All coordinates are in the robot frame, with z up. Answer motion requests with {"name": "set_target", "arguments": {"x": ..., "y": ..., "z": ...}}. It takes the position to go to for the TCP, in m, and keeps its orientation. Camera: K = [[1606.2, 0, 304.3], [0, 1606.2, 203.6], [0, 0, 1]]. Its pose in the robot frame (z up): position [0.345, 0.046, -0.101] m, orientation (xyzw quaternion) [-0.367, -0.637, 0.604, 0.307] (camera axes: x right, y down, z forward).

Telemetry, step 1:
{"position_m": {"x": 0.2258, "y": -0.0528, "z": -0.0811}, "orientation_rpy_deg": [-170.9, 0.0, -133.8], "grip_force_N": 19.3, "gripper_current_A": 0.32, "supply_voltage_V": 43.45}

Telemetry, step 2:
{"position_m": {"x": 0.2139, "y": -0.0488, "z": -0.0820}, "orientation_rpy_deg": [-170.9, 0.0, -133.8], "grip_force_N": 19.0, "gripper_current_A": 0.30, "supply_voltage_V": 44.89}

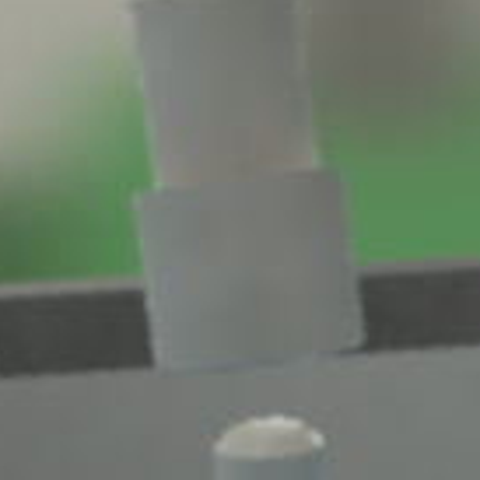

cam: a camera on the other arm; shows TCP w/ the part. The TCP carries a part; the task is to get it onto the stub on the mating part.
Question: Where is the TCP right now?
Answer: {"x": 0.2139, "y": -0.0488, "z": -0.0820}

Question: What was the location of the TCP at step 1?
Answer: {"x": 0.2258, "y": -0.0528, "z": -0.0811}
